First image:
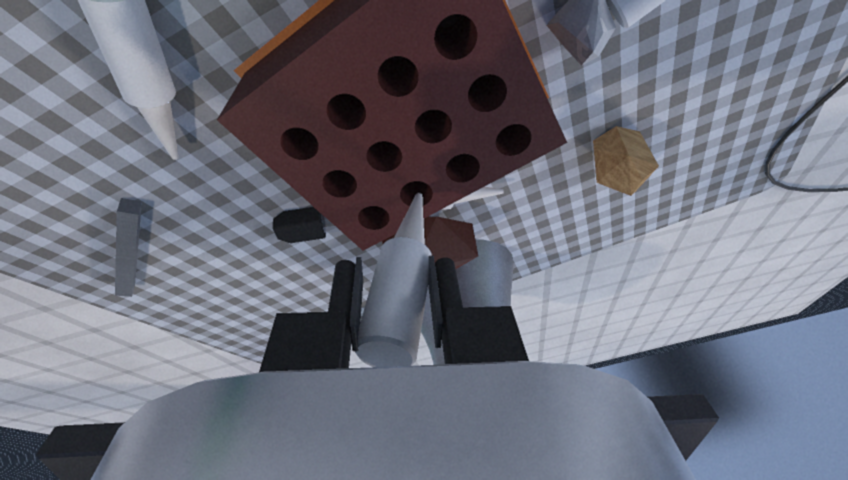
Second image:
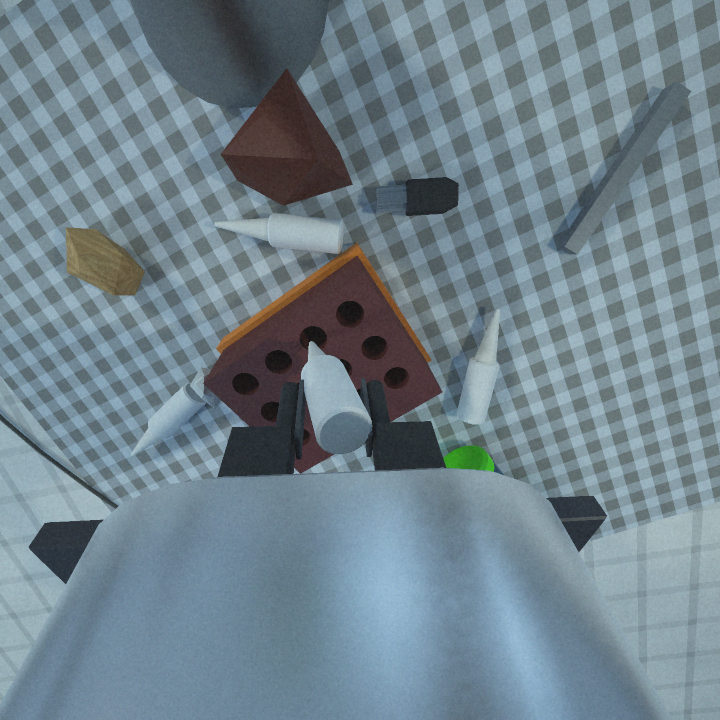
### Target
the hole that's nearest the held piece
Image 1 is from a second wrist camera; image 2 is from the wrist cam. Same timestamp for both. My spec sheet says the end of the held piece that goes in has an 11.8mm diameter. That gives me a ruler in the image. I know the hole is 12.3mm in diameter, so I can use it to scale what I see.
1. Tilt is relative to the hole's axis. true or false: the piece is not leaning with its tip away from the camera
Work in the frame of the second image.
false
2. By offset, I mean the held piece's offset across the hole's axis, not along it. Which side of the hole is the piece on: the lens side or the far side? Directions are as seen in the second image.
the far side
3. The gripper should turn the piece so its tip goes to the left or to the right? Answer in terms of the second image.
So the tip goes to the right.
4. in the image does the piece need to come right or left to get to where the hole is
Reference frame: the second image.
right
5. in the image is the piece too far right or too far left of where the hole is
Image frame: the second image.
too far left
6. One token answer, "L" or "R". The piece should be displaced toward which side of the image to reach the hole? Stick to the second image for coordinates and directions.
R
